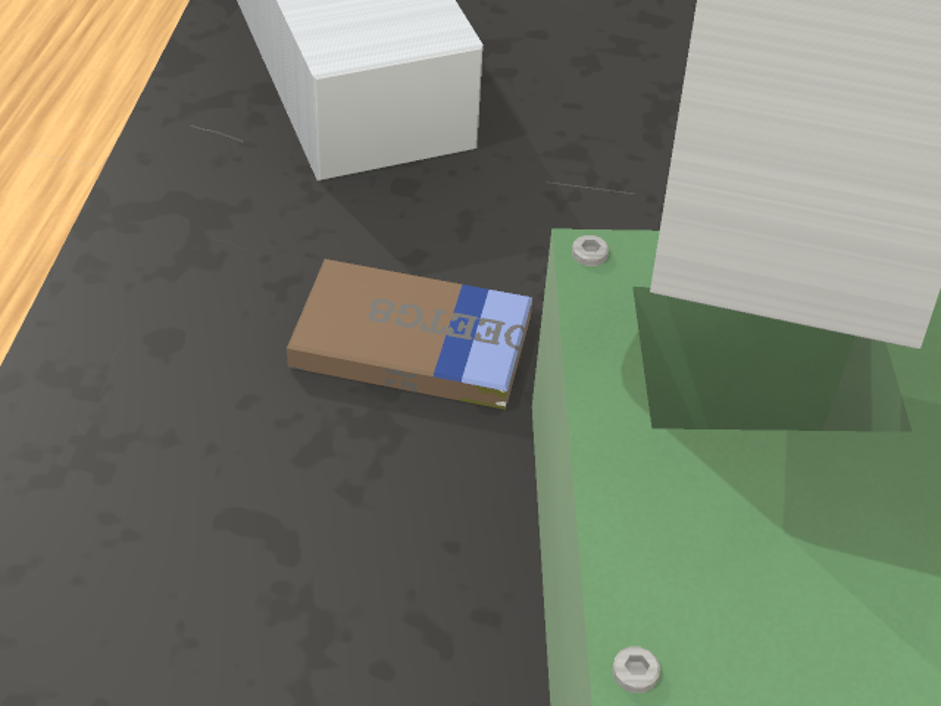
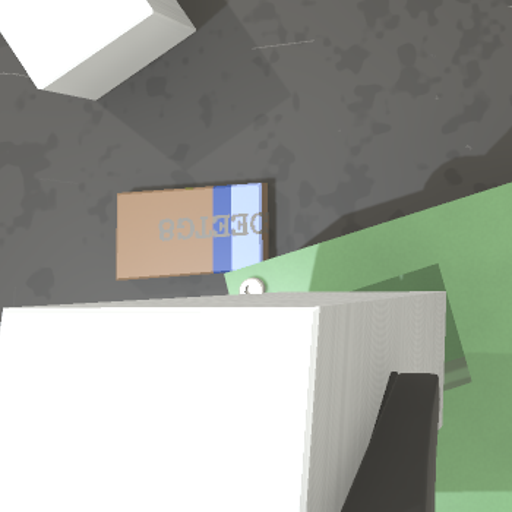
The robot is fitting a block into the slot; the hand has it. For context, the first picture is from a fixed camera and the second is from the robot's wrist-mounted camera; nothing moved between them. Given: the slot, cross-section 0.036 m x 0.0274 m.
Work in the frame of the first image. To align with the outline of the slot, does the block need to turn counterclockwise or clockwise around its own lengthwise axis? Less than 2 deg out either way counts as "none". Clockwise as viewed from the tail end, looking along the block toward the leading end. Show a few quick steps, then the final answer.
Across its leading end, its midline runs from [670, 238] to [919, 289]
Matched to the slot, that would run from [669, 261] to [916, 266]
So it's rolled about 17° clockwise
So: counterclockwise
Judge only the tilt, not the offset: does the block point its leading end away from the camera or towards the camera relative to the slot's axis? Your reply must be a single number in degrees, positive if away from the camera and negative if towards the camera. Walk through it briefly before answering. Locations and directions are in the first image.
Leading end at [793, 263]
30 mm back along its center line: [840, 69]
If it were straight, that would be at [844, 82]
The difference has a component of 13.3 px away from the camera
At about 4.83 px/mm, that's 13.3 / 4.83 = 2.8 mm
Its tail end leans asin(2.8 / 30) = 5° that way, so its leading end points towards the camera
So: -5
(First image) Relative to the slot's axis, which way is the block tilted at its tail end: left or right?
left
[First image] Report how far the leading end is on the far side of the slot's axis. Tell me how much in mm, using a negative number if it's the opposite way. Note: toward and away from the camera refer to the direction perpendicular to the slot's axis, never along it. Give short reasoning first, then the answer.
The first image: leading end at [793, 263], slot at [766, 356]
The second image: leading end at [360, 357], slot at [378, 346]
Let g be the gap along the axis, d the offset away from the first image's camera, and s the offset to the right in the first image
s ≈ 0.1 mm
In the first image it looks 13.0 mm out along the axis: 0.7 g + 0.71 d = 13.0
In the second image it looks 3.9 mm out along the axis: 0.26 g - 0.65 d - 0.71 s = 3.9
Solving: g = 17.6 mm, d = 0.9 mm
So: +0.9
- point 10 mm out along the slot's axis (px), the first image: [780, 307]
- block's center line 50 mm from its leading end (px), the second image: [272, 390]
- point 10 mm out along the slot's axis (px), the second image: [368, 355]
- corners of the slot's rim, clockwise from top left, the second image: [286, 311], [438, 263], [472, 382], [317, 433]
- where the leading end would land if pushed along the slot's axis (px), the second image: [379, 342]
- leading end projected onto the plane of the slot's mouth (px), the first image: [768, 351]
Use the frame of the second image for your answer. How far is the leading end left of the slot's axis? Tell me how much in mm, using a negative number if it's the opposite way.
-0.1
